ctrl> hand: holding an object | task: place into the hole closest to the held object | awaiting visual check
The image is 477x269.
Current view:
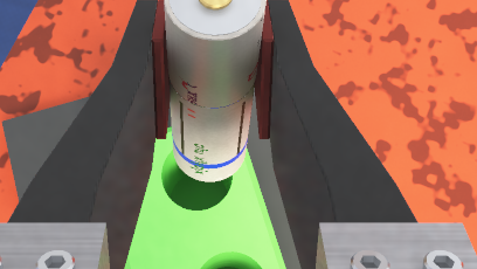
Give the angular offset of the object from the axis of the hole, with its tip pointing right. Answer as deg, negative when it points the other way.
-1
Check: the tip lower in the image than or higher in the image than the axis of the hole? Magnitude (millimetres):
Higher, 1.7 mm
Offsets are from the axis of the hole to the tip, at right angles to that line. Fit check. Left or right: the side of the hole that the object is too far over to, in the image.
Right
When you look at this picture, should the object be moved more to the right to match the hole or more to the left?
left
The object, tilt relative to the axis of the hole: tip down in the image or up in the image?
Down
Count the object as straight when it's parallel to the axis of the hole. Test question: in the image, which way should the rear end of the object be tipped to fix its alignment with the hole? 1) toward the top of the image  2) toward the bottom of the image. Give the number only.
2
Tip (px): (209, 148)
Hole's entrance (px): (197, 174)
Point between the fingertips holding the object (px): (212, 47)
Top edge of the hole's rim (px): (197, 140)
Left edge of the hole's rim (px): (161, 174)
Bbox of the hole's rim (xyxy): [161, 140, 232, 210]
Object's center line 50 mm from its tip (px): (213, 41)
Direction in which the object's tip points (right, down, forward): [-0.02, 0.52, 0.86]
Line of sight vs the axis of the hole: 12°
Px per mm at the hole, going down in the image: 3.5
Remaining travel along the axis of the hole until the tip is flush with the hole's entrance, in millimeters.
Hard to tell when looking along the axis: about 5 to 28 mm. A side view would help.
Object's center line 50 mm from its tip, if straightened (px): (208, 85)
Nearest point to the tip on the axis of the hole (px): (195, 155)
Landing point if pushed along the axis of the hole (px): (209, 168)
